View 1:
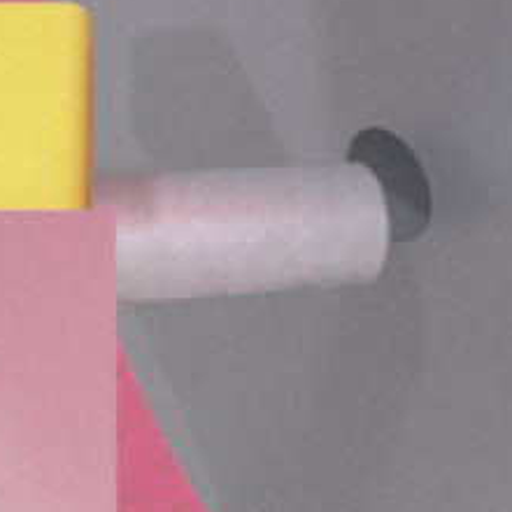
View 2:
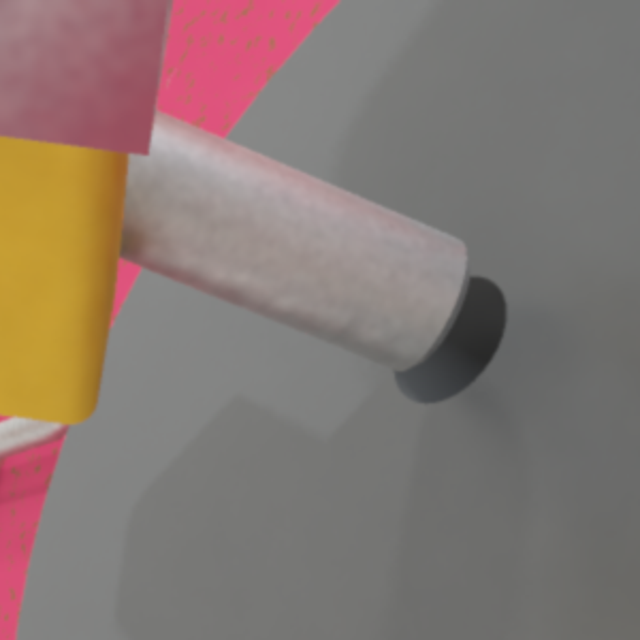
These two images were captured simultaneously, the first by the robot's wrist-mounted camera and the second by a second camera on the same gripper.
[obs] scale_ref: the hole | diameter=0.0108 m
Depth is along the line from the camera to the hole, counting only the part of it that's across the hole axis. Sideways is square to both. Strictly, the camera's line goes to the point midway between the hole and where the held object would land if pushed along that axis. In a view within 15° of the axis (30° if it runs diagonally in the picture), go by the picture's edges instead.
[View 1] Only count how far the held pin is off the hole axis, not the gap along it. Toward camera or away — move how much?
1.3 mm away from the camera.
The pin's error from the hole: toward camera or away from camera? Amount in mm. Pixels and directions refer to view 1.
Toward camera, 1.3 mm.
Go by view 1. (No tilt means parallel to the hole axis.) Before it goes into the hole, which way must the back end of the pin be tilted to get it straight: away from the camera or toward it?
The back end must be tilted 9° toward the camera.
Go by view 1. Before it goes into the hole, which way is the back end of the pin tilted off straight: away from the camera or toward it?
The back end is tilted 9° away from the camera.
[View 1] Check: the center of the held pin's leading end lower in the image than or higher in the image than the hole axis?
Lower
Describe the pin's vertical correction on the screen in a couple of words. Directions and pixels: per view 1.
Move it up
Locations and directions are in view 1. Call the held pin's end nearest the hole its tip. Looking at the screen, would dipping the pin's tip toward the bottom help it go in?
No
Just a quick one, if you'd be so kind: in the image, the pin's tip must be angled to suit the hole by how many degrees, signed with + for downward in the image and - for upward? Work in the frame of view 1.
-18°
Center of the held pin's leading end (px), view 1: (368, 222)
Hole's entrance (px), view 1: (387, 185)
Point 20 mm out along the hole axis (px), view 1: (206, 263)
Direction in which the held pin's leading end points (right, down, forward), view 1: [0.96, -0.05, 0.27]
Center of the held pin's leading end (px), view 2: (435, 309)
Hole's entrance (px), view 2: (447, 339)
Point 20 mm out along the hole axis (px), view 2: (258, 221)
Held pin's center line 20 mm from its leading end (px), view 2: (188, 206)
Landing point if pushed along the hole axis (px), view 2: (475, 334)
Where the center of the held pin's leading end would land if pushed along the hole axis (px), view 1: (406, 205)
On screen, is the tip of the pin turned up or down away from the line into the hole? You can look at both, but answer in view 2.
up
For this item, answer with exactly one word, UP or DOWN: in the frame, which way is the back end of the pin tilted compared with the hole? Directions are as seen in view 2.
DOWN
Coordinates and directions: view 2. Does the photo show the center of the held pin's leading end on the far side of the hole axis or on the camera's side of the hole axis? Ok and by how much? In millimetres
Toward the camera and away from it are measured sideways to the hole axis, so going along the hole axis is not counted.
Camera's side, 2.3 mm
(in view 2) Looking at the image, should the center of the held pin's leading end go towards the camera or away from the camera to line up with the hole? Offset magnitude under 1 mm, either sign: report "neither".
Away
